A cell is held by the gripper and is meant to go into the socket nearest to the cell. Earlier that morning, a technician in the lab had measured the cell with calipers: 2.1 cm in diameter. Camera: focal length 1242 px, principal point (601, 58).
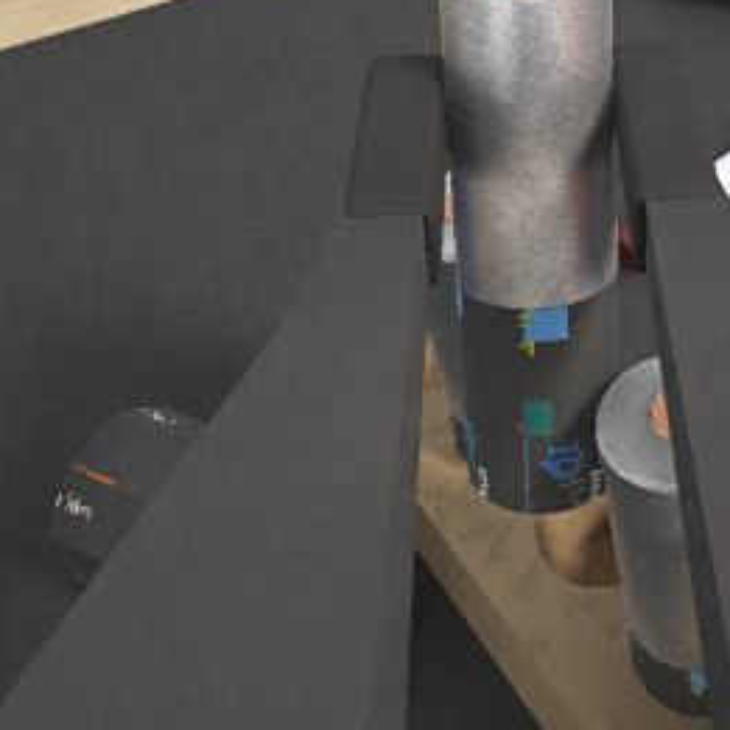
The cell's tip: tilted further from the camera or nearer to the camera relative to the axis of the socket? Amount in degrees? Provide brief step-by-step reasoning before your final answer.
Tip at (544, 466)
50 mm back along its center line: (531, 129)
If it were straight, that would be at (487, 197)
The difference has a component of 73.6 px further from the camera
At about 5.25 px/mm, that's 73.6 / 5.25 = 14.0 mm
Its back end leans asin(14.0 / 50) = 16° that way, so its tip points nearer to the camera
So: 16° nearer
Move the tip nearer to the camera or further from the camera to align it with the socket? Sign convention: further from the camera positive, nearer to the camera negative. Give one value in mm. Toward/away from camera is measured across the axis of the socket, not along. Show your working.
Tip at (544, 466), socket at (602, 525)
Gap along the axis ≈ 31.3 mm
Pushed straight in, it lands at (571, 593)
Its miss has a component of 59.4 px nearer to the camera
Scale that way ≈ 5.73 px/mm
Offset = 59.4 / 5.73 = 10.4 mm
So: 10.4
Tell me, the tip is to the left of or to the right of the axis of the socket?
Left
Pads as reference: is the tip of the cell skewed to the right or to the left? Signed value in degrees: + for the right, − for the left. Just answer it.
-1
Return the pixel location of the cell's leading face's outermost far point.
(534, 423)
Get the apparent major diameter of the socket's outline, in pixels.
134
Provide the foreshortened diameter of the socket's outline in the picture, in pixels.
117
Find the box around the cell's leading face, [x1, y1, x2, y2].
[468, 422, 619, 516]
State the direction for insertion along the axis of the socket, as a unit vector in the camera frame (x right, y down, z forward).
[0.11, 0.81, 0.58]
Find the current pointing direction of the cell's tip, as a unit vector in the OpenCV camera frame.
[0.02, 0.95, 0.31]
